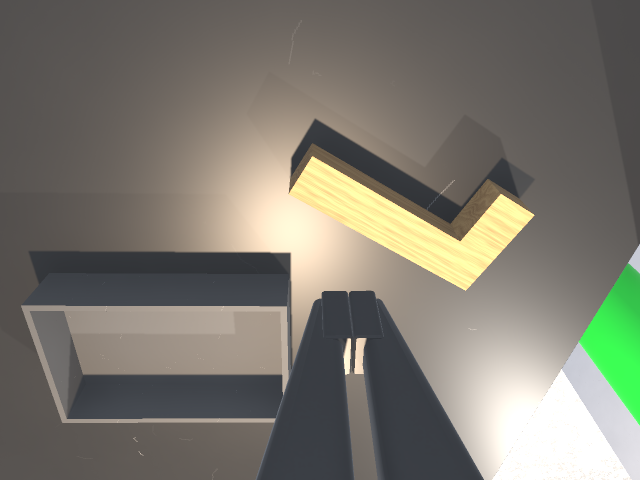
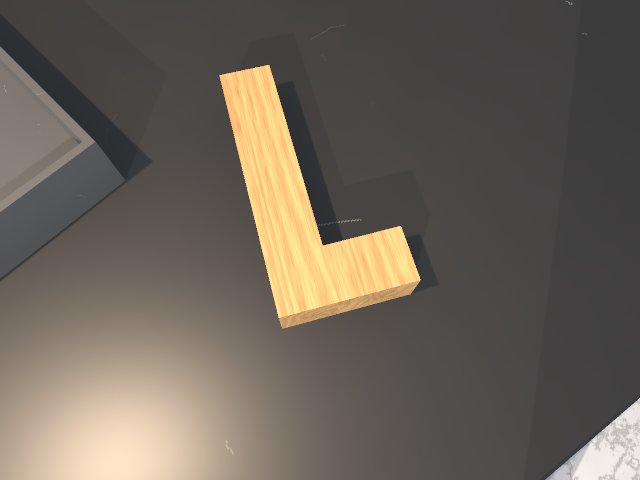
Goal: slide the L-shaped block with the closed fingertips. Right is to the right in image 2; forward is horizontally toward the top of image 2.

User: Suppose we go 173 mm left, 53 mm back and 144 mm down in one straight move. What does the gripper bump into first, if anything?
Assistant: Nothing
